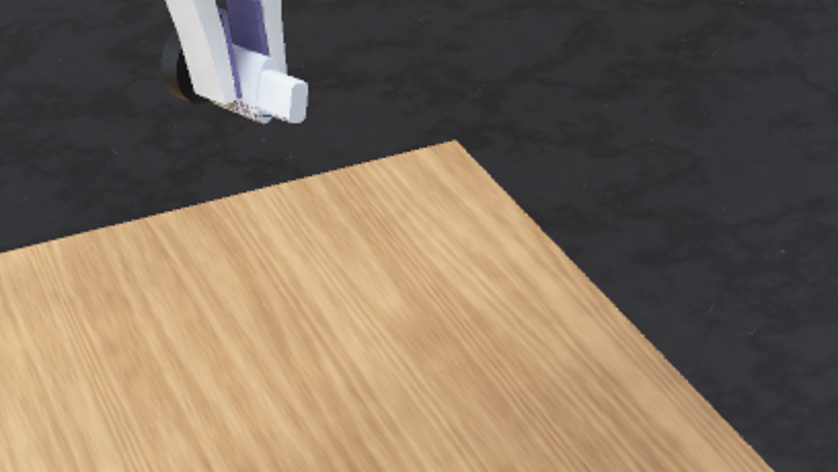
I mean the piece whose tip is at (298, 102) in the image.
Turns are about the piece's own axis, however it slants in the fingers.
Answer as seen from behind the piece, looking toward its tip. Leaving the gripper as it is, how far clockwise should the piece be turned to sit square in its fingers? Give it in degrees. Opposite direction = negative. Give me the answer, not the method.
17

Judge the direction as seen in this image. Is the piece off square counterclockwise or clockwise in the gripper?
clockwise
